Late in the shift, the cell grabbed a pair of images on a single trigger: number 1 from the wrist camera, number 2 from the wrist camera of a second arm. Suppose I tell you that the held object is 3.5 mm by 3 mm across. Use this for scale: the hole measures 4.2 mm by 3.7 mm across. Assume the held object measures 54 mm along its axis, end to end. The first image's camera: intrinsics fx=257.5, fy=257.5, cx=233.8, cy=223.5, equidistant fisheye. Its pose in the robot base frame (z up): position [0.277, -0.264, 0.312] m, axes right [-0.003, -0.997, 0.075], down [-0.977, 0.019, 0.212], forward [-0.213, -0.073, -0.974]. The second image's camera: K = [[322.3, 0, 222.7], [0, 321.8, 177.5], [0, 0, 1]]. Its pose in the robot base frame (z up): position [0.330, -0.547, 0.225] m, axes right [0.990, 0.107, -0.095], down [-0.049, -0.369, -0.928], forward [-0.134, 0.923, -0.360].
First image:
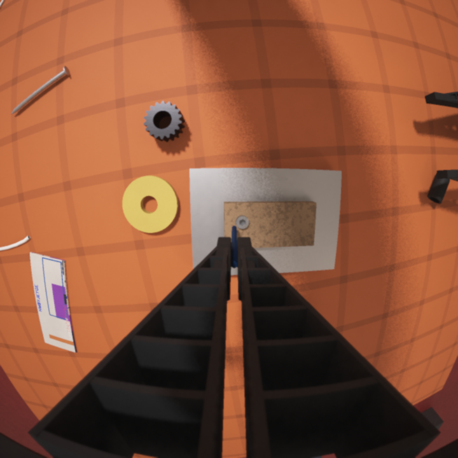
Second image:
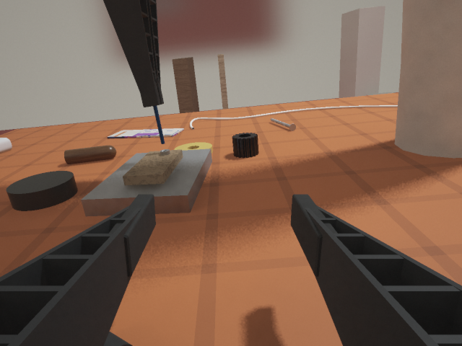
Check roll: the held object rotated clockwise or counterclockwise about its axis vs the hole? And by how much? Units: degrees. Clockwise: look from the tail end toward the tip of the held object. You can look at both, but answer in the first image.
Unclear from this view: probably between 24.0 deg clockwise and 20.0 deg counterclockwise. A closer look or another angle would help.
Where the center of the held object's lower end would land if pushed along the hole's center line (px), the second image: (163, 148)
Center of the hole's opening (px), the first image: (242, 222)
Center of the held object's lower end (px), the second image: (163, 143)
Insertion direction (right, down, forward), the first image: [-0.08, -0.21, 0.97]
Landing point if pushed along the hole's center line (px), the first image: (233, 226)
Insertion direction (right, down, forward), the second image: [0.09, 0.93, 0.36]
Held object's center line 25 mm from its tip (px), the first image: (234, 241)
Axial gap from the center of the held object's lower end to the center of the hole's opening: 5 mm
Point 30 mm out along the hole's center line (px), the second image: (159, 116)

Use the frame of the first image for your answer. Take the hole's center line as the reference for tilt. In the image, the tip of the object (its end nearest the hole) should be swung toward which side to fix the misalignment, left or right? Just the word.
left
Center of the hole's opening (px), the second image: (164, 150)
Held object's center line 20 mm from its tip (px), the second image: (158, 121)

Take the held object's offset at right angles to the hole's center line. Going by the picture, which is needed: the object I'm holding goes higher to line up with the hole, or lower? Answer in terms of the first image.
higher

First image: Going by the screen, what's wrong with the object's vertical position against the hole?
It's low

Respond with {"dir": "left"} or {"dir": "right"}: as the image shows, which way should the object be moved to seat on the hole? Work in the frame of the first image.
{"dir": "right"}
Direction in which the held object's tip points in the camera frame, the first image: [0.00, -0.28, 0.96]

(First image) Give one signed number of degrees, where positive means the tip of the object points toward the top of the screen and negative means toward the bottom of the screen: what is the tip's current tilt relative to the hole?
4.2

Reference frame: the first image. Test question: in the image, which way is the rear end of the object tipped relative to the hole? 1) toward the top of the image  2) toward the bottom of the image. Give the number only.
2
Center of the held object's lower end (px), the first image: (234, 228)
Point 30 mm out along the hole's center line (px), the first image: (248, 234)
